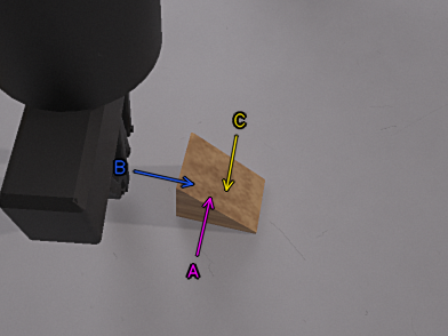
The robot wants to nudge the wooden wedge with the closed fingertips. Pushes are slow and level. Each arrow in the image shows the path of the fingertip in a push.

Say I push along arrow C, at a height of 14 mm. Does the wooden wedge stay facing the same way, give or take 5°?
No.
